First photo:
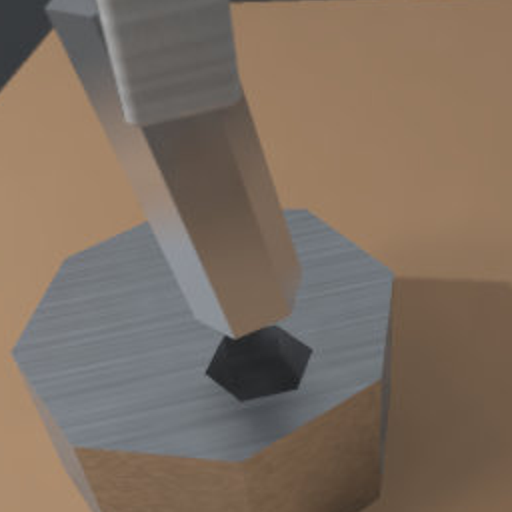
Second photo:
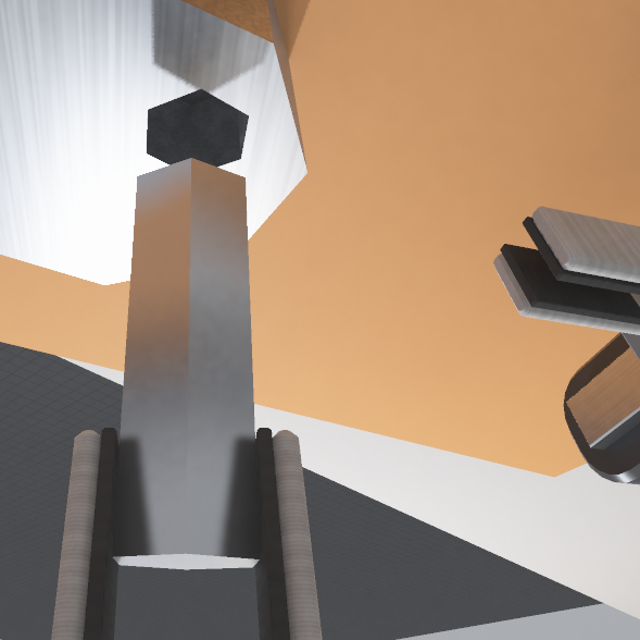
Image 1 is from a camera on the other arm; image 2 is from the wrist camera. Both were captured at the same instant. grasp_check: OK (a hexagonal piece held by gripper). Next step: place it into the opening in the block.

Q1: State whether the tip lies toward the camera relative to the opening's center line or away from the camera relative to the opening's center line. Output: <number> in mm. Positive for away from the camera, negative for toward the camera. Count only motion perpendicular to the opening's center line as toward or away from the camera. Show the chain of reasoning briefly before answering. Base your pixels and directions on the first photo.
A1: The first photo: tip at [249, 296], opening at [259, 361]
The second photo: tip at [191, 194], opening at [196, 135]
Let g be the gap along the axis, d the offset away from the first photo's camera, and s the offset to the right in the first photo
s ≈ -0.1 mm
In the first photo it looks 14.5 mm out along the axis: 0.71 g + 0.7 d = 14.5
In the second photo it looks -1.2 mm across the axis (right is positive): -0.98 d + 0.19 s = -1.2
Solving: g = 19.2 mm, d = 1.2 mm
So: 1.2
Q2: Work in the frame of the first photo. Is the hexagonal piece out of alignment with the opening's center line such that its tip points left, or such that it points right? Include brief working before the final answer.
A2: Tip at [249, 296]
30 mm back along its center line: [204, 185]
If it were straight, that would be at [231, 177]
The difference has a component of 28.3 px left
At about 5.19 px/mm, that's 28.3 / 5.19 = 5.5 mm
Its back end leans asin(5.5 / 30) = 11° that way, so its tip points right
So: Right
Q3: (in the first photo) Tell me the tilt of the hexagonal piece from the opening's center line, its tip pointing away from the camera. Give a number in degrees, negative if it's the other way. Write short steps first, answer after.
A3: If it were straight, the hexagonal piece would be seen about 50° from end-on
It's seen about 50° from end-on
Its back end leans 50 - 50 = 0°
So: 0
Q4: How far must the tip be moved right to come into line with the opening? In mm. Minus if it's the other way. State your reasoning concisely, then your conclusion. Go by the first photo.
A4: Tip at [249, 296], opening at [259, 361]
Gap along the axis ≈ 19.3 mm
Pushed straight in, it lands at [258, 358]
Its miss has a component of 0.4 px left
Scale that way ≈ 4.21 px/mm
Offset = 0.4 / 4.21 = 0.1 mm
So: 0.1
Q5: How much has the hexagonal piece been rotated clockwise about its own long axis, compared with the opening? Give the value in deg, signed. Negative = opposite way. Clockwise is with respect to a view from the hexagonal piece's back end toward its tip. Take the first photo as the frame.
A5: -4
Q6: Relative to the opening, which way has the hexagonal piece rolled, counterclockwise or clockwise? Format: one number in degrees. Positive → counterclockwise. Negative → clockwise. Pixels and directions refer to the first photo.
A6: 4
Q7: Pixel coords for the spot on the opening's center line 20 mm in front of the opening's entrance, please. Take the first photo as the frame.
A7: [249, 297]
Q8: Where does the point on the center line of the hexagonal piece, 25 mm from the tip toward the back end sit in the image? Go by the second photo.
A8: [189, 302]
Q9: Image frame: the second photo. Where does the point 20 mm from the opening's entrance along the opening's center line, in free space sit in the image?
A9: [196, 197]
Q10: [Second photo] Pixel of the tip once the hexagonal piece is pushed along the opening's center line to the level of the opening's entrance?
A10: [191, 134]
